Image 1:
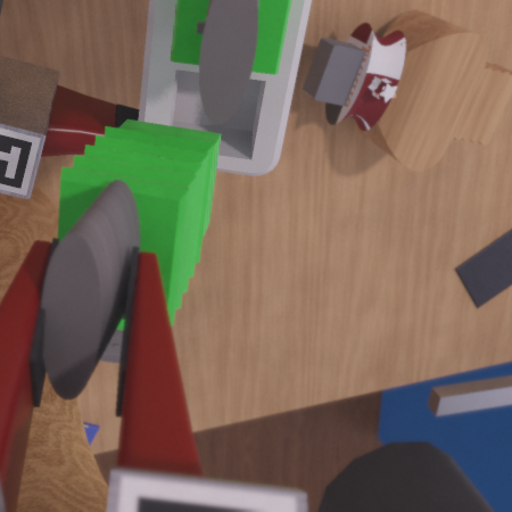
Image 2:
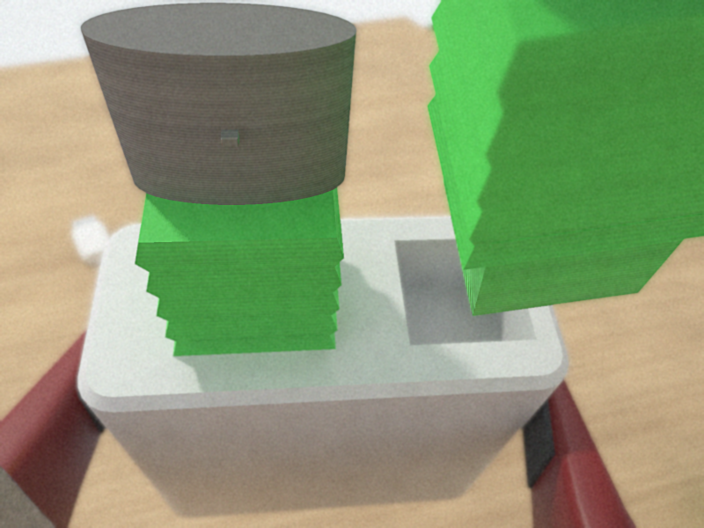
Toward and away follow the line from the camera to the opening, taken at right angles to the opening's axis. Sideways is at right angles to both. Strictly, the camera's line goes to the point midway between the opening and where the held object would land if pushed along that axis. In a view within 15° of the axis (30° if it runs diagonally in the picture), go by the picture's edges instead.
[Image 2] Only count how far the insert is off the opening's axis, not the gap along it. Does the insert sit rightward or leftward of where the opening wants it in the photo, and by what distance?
Rightward, 5.4 mm
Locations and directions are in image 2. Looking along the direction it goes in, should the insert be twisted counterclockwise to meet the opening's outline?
No.
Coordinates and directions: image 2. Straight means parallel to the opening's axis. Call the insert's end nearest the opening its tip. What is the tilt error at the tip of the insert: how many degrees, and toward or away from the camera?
11.1° away from the camera
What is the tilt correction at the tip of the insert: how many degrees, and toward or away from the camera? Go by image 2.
11.1° toward the camera
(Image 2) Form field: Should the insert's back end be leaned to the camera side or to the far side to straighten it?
The back end should be leaned 11.1° to the far side.
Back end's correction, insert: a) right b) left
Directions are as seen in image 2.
a
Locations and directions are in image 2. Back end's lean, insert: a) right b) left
b
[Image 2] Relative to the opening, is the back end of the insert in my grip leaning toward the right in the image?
No
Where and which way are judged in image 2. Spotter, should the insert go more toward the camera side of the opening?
No
